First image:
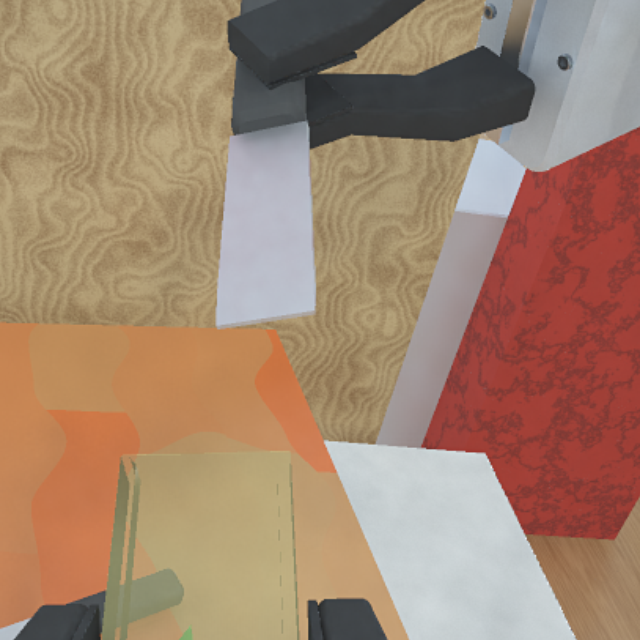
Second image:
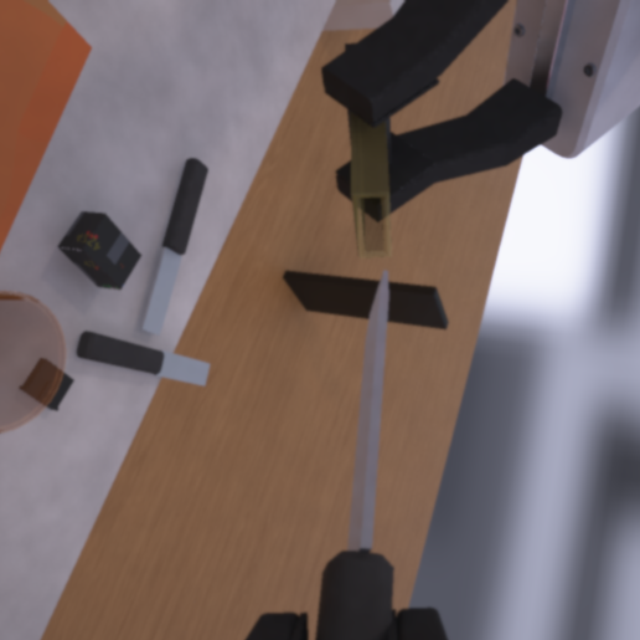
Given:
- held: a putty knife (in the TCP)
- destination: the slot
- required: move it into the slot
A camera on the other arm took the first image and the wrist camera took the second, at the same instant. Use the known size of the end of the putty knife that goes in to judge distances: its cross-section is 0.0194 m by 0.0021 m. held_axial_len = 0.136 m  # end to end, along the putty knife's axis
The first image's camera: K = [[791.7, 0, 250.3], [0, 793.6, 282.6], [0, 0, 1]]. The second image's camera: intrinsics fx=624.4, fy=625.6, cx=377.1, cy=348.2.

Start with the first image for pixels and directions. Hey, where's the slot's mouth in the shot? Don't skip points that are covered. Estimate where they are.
[207, 466]
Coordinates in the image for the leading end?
[265, 320]
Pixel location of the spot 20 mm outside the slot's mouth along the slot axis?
[210, 366]
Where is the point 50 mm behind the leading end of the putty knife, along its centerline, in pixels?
[268, 162]
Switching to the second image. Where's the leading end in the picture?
[378, 294]
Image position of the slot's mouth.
[372, 228]
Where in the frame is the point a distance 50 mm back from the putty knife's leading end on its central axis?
[362, 495]
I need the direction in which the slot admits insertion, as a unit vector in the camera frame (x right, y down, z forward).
[-0.03, -0.87, 0.49]
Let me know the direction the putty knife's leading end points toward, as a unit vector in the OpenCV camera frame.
[0.06, -0.85, 0.52]
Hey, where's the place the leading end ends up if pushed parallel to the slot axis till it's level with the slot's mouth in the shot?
[375, 202]
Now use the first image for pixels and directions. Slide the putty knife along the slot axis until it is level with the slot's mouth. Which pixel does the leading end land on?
[269, 461]
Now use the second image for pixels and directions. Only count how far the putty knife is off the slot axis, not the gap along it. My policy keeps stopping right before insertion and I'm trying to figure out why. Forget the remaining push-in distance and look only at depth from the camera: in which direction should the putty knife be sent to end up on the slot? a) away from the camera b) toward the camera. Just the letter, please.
a
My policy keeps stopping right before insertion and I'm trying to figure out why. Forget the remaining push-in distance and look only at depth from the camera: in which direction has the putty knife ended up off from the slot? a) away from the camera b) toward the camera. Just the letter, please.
b
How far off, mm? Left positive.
-0.9 mm
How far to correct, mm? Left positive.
0.9 mm
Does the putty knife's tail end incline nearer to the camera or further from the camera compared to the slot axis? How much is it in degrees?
nearer, 1.8 deg
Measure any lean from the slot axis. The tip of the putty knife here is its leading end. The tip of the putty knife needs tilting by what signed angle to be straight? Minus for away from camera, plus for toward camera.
+1.8°
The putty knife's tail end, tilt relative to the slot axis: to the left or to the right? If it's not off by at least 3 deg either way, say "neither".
left
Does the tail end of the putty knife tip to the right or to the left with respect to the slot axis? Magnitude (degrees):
left, 5.2 deg
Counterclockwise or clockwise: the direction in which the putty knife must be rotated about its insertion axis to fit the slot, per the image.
counterclockwise
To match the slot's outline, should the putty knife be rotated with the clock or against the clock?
against
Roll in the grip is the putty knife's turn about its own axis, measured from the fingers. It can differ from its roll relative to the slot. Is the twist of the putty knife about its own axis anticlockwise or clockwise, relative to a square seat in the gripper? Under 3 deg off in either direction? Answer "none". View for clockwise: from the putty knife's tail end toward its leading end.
clockwise
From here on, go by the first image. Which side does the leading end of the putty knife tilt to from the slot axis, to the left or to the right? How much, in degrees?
left, 2.2 deg
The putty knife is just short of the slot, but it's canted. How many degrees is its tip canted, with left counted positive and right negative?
+2.2°
